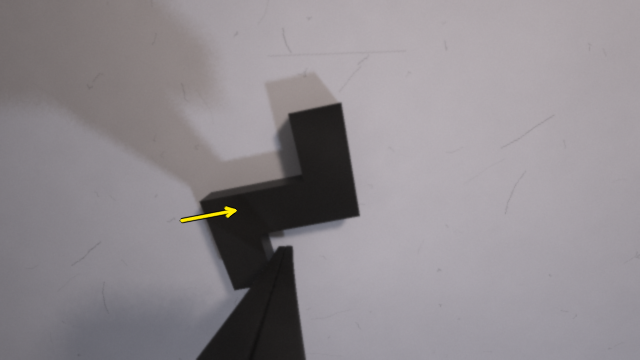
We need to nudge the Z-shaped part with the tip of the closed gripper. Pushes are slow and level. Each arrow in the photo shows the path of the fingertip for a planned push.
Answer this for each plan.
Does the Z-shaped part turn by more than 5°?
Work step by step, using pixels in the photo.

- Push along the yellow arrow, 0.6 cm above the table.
Center of mass: (282, 203)
Path: (181, 220) to (234, 210)
Looking along the push, its line passes 0.1 cm left of the center of mass.
That leaves almost no lever to turn it.
Answer: No
